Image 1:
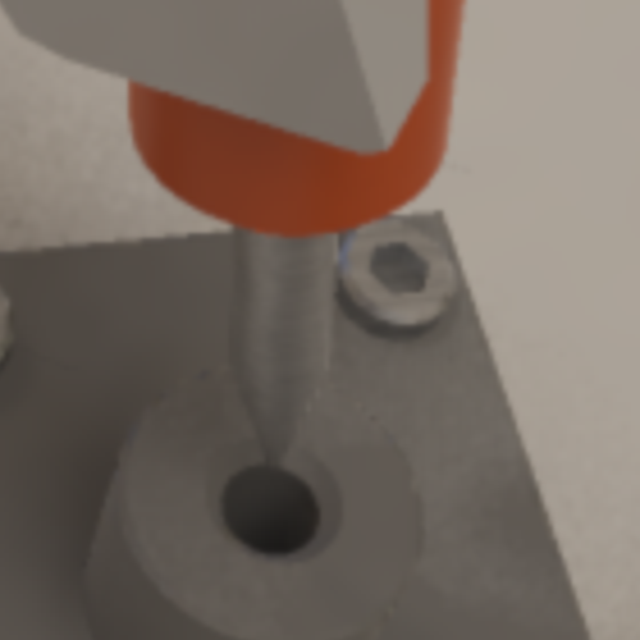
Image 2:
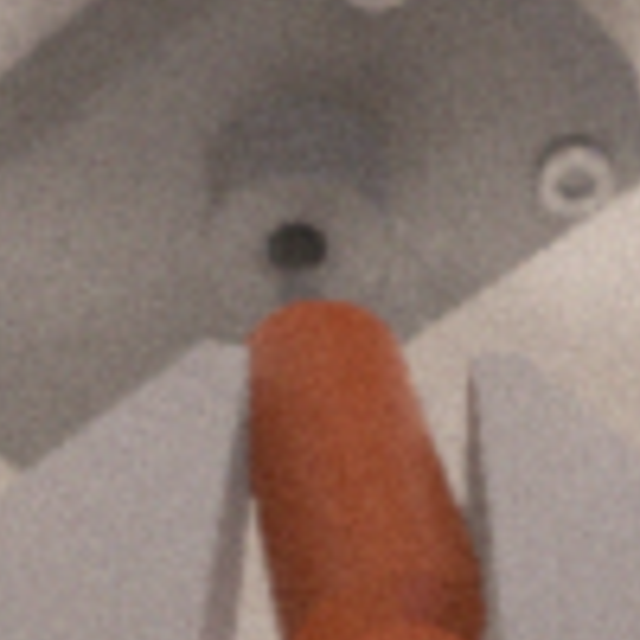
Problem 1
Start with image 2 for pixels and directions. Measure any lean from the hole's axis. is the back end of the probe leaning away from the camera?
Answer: no
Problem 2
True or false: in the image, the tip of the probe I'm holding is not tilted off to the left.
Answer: False
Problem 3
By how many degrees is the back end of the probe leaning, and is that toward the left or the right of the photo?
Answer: 5°, toward the right.
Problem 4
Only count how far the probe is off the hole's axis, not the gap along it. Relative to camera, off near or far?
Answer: Near
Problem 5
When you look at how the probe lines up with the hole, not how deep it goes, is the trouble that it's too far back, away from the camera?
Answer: No
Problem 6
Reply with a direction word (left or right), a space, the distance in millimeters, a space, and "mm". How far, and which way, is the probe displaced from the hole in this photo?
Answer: left 0.6 mm
